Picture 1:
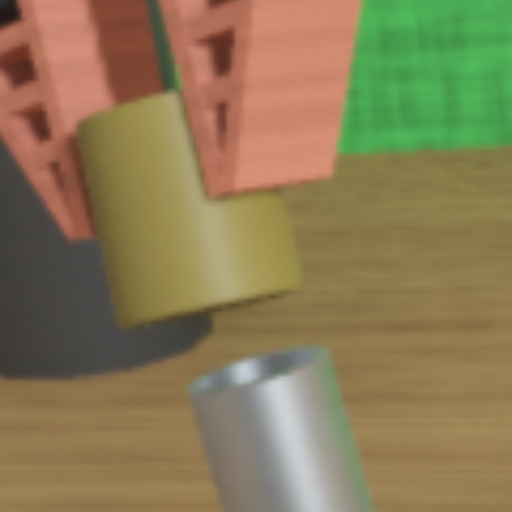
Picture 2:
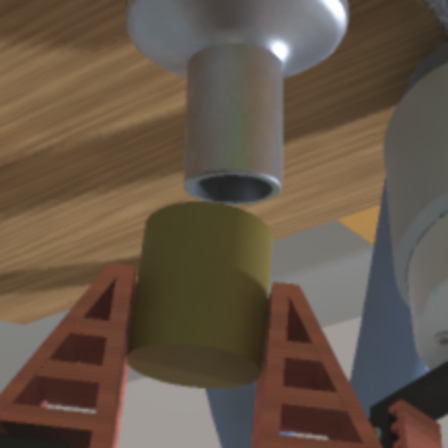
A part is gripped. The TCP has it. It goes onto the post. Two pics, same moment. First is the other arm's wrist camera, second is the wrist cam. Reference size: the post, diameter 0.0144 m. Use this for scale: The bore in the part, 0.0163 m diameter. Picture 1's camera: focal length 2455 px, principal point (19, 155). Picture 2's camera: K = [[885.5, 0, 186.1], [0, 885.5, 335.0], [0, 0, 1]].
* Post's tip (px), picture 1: (256, 368)
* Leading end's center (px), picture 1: (212, 309)
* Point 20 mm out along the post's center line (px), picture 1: (199, 174)
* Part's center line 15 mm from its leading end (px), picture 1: (179, 162)
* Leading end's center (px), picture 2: (208, 232)
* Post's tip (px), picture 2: (232, 189)
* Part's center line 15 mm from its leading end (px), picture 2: (198, 327)
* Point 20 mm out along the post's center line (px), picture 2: (229, 323)
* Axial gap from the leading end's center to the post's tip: 6.5 mm
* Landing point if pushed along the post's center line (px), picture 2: (209, 189)
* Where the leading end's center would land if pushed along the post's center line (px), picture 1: (230, 372)

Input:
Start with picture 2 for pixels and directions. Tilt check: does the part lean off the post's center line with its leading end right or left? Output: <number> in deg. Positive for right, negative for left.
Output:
4

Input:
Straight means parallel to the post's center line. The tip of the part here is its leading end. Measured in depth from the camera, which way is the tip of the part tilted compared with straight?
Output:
Away from the camera

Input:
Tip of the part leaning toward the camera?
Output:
No

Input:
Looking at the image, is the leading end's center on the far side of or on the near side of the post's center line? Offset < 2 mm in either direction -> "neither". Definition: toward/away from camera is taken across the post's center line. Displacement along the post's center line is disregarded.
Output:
neither

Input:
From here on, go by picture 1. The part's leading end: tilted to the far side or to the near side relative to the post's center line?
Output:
Near side

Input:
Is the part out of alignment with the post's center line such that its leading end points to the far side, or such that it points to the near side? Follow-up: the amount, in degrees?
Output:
Near side, 10°
